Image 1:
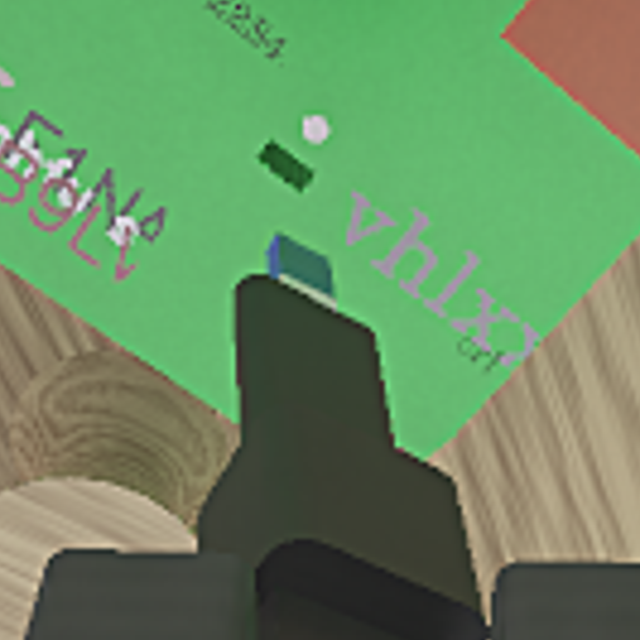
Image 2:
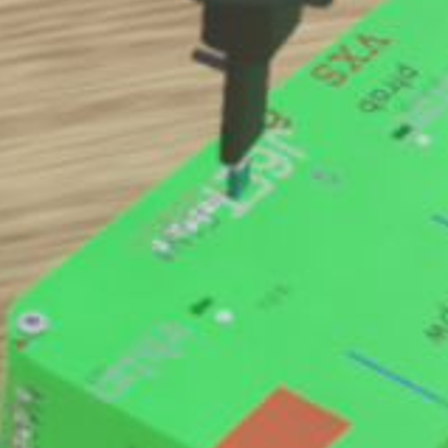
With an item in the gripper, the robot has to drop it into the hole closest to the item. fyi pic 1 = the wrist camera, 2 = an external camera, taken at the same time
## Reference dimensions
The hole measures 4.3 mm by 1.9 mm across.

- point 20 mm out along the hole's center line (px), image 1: (273, 273)
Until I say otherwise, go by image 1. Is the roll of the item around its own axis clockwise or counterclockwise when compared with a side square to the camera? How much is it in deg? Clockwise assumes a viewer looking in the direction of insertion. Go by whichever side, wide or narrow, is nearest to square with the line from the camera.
clockwise, 36°
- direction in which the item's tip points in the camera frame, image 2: [-0.02, 0.67, 0.74]
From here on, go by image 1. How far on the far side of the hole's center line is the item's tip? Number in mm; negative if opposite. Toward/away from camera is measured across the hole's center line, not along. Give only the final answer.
-2.6
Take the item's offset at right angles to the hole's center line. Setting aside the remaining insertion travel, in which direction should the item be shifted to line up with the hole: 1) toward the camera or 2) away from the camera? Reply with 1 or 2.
2
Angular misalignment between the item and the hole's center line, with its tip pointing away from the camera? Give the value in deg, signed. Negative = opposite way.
-3
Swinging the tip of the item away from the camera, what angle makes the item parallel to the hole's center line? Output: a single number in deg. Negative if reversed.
3
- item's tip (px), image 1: (297, 254)
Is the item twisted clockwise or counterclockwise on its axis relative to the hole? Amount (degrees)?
counterclockwise, 7°
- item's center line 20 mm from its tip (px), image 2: (246, 82)
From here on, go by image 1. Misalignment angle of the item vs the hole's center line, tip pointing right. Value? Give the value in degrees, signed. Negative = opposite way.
-6
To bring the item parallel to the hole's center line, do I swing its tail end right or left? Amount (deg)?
left, 6°
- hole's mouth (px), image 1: (286, 166)
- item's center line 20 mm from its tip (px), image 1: (316, 416)
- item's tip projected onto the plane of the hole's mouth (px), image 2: (219, 314)
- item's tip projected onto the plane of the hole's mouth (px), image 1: (309, 135)
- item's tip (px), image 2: (237, 191)
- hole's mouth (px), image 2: (201, 305)
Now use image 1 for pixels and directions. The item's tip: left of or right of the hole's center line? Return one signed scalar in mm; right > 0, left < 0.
1.5
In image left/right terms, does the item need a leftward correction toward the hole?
Yes
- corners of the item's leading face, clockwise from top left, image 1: (277, 230), (329, 258), (317, 277), (265, 250)
